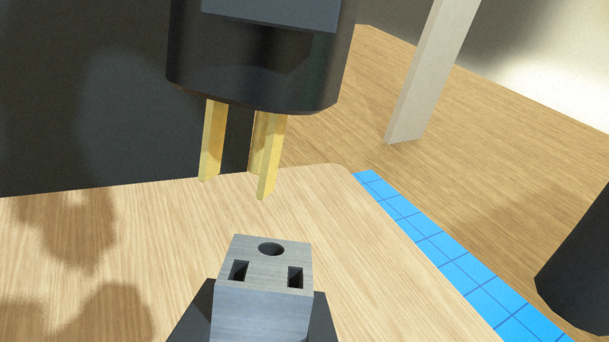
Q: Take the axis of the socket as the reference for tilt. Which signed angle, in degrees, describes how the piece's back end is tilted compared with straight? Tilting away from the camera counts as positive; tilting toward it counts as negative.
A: -3°
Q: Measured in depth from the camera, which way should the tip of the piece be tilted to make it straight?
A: Toward the camera
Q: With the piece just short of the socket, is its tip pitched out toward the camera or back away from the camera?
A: Back away from the camera
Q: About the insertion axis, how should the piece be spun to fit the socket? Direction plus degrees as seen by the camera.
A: CCW 16°
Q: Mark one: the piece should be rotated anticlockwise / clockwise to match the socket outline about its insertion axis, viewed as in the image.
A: anticlockwise
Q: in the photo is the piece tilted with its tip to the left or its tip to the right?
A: left
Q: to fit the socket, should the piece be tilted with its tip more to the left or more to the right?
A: right
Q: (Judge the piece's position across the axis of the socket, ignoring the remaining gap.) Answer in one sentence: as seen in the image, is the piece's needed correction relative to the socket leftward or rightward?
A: Its needed correction is rightward.
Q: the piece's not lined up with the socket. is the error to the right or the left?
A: to the left
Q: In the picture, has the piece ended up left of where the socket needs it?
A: Yes
